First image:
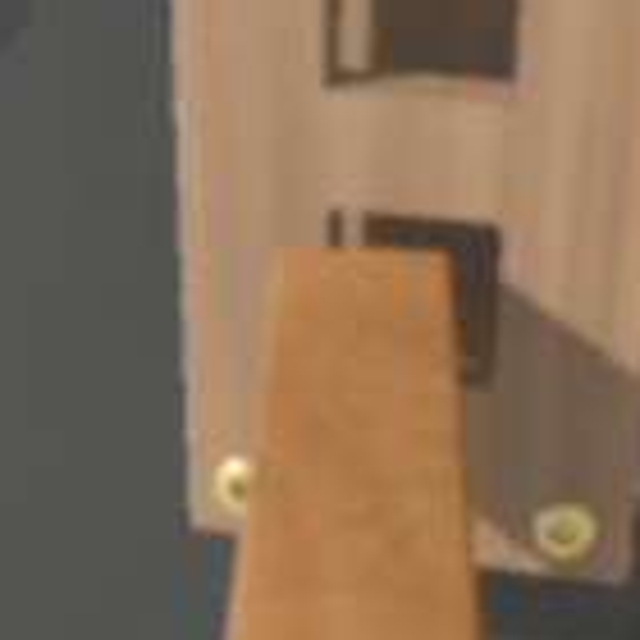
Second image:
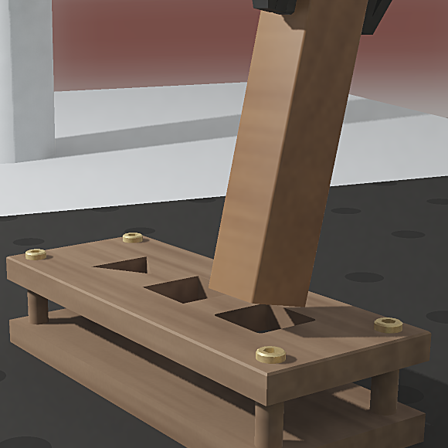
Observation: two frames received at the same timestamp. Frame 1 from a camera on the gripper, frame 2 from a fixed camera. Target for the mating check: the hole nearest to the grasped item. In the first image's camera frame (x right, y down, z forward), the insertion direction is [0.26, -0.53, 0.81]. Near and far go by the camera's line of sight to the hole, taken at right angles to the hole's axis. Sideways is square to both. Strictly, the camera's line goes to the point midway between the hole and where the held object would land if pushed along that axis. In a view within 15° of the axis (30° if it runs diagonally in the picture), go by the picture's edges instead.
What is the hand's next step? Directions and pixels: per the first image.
Tilt the grasped item's back end 11 degrees left and 7 degrees farther from the camera, pivoting on its tip. Shift the grasped item 2.2 mm right and 2.3 mm closer to the camera. Then push it straight in.
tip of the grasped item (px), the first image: [361, 331]
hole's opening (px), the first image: [411, 300]
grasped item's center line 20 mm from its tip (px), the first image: [359, 440]
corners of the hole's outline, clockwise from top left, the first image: [326, 207], [503, 223], [493, 391], [324, 372]
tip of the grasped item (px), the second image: [256, 297]
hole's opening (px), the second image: [264, 317]
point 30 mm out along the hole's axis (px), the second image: [267, 166]
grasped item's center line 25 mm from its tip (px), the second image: [281, 169]
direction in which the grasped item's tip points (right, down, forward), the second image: [-0.16, 0.97, 0.17]
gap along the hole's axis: 4.9 mm
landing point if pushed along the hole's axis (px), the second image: [255, 321]
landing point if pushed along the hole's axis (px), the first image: [375, 308]
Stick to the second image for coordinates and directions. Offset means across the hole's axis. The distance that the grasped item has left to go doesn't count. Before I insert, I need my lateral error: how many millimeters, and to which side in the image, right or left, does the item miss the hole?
1.6 mm, left
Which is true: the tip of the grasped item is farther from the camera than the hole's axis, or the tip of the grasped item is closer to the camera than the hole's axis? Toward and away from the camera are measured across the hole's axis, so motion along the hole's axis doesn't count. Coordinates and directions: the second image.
closer
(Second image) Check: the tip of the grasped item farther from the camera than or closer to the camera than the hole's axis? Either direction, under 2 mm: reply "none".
closer
